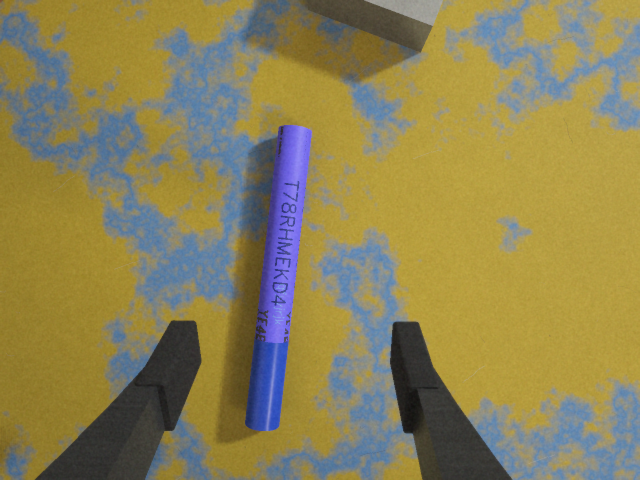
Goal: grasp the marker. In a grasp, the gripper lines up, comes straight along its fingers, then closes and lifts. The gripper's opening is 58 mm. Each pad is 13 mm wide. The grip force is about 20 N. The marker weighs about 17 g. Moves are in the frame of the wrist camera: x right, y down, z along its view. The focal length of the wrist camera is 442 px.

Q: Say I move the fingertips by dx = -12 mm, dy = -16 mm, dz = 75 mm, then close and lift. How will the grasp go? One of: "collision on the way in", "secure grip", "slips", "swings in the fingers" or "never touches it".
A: secure grip

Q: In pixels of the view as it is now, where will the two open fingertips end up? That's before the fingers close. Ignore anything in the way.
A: (217, 271) and (340, 272)

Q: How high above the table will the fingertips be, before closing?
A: 9 mm

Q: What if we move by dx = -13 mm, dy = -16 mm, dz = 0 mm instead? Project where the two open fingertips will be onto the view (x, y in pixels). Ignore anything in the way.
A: (155, 289) and (346, 290)

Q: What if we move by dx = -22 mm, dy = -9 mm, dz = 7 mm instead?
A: (135, 309) and (317, 310)

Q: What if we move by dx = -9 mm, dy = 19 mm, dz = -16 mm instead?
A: (150, 425) and (368, 427)

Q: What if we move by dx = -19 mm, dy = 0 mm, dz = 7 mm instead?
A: (145, 337) and (327, 338)

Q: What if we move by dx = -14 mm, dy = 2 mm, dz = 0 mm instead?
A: (154, 348) and (345, 350)

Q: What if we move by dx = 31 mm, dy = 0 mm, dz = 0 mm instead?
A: (300, 341) and (492, 343)

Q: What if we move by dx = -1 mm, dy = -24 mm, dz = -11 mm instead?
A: (186, 263) and (394, 263)

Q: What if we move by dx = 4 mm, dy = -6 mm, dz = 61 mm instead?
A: (247, 297) and (379, 297)
